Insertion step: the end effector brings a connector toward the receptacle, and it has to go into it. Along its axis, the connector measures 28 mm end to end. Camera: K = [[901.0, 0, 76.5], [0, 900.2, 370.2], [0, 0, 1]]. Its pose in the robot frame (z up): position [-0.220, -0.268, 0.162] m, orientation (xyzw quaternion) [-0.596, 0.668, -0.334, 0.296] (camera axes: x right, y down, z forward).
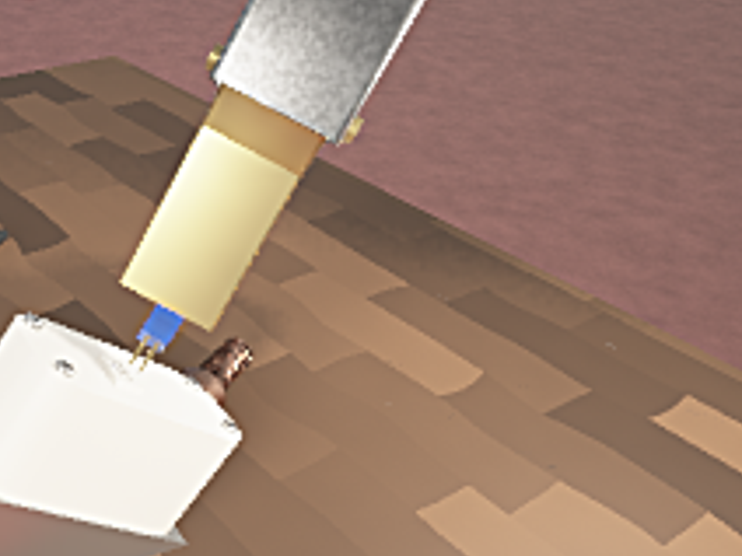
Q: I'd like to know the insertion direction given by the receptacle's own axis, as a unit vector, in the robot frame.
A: [-0.16, 0.55, -0.82]
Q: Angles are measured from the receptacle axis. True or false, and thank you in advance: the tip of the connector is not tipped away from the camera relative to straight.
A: True
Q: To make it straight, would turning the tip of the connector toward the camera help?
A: No
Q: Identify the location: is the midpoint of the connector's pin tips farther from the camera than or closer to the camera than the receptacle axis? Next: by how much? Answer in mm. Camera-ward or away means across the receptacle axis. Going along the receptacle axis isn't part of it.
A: Hard to tell from this view: probably between 8.0 mm closer and 3.0 mm farther. A closer look or another angle would help.
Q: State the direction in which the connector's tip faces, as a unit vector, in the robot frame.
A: [-0.59, 0.60, -0.54]
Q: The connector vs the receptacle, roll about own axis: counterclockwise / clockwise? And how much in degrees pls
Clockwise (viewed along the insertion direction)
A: Hard to tell from this view: somewhere between 57 deg clockwise and 2 deg counterclockwise. I'd look again from closer, or from another side.
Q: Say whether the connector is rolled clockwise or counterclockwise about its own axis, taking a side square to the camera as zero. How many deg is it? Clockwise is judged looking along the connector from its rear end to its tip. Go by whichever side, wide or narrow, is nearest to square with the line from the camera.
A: Hard to tell from this view: probably between 11 deg clockwise and 47 deg counterclockwise. A closer look or another angle would help.
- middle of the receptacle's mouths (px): x=121, y=371
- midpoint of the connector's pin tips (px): x=136, y=366
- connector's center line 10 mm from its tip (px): x=160, y=326
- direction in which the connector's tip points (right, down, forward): [-0.53, 0.83, -0.20]
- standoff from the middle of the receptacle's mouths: 3.4 mm
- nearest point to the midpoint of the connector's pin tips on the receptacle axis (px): x=130, y=358
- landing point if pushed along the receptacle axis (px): x=127, y=378
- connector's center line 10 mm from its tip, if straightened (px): x=163, y=327
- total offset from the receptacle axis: 2.9 mm
